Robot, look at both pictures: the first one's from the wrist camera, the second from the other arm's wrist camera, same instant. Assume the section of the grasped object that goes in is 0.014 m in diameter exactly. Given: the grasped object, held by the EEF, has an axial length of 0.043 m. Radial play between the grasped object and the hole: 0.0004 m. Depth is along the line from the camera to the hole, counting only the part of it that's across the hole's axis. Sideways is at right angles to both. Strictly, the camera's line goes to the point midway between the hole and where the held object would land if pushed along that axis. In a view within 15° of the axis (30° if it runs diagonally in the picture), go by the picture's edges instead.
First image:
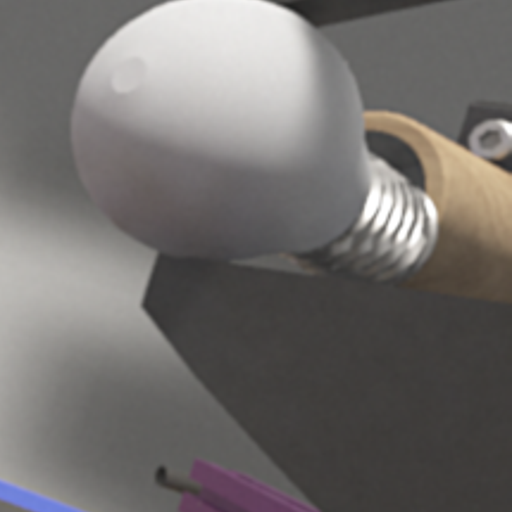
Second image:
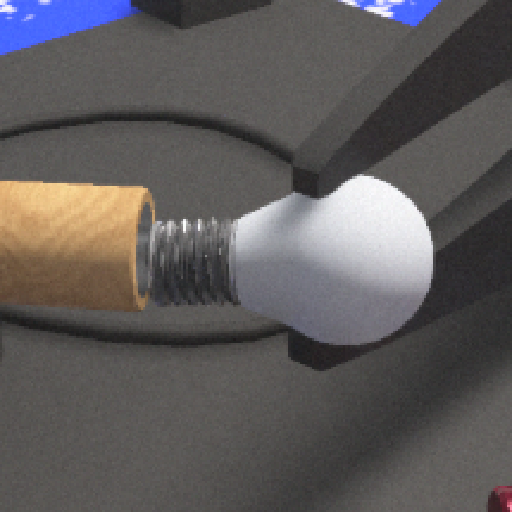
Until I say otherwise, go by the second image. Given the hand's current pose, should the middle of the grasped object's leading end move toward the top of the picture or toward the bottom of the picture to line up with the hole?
Up
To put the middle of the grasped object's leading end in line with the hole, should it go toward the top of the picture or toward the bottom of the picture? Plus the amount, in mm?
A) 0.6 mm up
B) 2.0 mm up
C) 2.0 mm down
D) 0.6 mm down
B
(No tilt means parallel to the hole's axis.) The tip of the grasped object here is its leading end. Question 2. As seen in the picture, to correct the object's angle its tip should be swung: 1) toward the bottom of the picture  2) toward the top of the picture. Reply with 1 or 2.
2
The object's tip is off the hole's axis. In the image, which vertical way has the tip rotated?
Down
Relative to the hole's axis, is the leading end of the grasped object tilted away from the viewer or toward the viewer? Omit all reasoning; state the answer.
Away
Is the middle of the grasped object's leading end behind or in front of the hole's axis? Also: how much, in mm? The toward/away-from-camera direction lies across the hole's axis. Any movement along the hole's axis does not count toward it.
5.9 mm behind
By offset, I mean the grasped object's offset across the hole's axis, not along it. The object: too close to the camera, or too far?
Too far
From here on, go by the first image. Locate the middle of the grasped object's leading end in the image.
(374, 237)
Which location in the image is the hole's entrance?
(357, 192)
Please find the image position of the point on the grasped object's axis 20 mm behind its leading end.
(270, 168)
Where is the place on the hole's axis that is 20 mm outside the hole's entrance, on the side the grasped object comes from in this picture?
(253, 141)
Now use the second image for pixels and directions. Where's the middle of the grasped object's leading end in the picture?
(155, 263)
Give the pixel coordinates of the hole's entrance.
(144, 250)
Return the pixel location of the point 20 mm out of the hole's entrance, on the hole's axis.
(274, 257)
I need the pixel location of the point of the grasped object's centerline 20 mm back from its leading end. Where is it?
(280, 261)
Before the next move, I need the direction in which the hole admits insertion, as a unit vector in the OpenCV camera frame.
[-0.99, -0.06, 0.16]
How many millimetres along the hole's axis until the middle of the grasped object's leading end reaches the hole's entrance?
0.8 mm
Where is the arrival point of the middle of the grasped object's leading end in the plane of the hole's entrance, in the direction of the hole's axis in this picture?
(150, 263)
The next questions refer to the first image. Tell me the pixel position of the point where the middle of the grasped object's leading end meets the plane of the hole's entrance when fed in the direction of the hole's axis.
(378, 239)
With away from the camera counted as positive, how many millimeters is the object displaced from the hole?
-5.1 mm
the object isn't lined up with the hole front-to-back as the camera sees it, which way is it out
forward, toward the camera
